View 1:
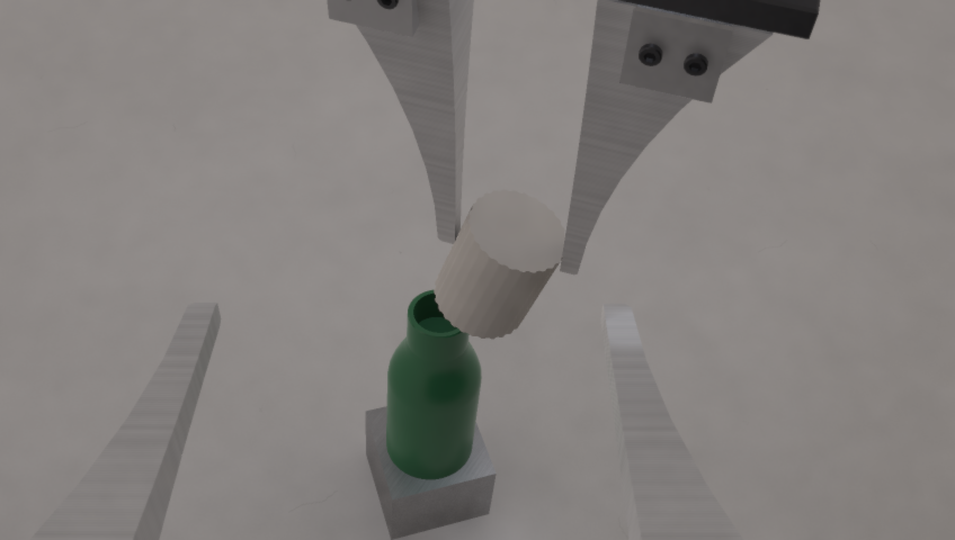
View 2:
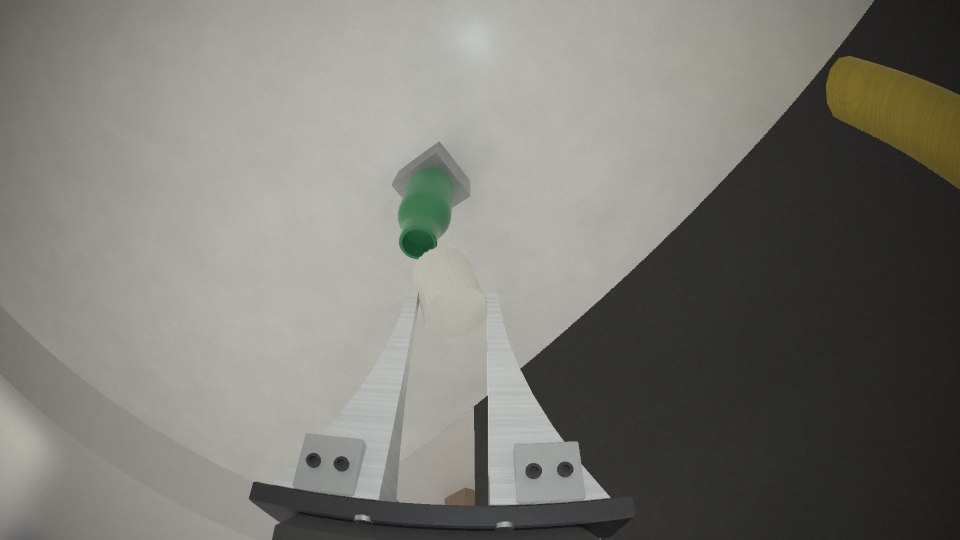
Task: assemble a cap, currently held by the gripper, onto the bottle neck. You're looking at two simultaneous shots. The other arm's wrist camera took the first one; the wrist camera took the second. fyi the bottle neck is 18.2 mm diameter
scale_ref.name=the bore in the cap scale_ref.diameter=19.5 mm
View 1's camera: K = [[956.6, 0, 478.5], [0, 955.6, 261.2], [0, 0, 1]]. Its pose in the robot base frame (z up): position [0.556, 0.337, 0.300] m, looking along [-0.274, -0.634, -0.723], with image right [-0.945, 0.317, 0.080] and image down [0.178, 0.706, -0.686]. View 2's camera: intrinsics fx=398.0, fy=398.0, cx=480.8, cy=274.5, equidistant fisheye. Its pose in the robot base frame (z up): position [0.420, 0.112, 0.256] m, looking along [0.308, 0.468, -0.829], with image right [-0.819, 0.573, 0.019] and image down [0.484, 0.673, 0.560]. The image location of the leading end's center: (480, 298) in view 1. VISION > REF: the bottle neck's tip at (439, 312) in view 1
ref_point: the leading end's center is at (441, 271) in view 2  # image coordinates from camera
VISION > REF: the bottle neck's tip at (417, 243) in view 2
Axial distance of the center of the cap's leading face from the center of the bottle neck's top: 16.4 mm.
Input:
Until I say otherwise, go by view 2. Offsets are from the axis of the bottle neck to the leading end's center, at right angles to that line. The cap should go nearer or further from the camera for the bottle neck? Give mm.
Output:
Nearer, 2.3 mm.

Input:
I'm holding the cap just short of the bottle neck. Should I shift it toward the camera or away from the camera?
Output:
I should shift it toward the camera.

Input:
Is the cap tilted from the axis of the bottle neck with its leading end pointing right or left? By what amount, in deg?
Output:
left, 14.5 degrees

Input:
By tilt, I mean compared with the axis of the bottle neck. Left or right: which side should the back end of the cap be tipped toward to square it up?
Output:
Left

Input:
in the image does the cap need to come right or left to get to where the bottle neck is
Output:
left

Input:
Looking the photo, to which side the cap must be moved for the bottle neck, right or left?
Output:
Left
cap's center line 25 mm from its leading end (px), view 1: (511, 241)
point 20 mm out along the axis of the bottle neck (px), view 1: (443, 264)
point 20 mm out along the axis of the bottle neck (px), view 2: (412, 266)
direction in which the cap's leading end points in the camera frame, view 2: [-0.27, -0.55, 0.79]
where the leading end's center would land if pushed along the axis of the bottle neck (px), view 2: (443, 252)
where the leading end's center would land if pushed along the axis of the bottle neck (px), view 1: (475, 337)
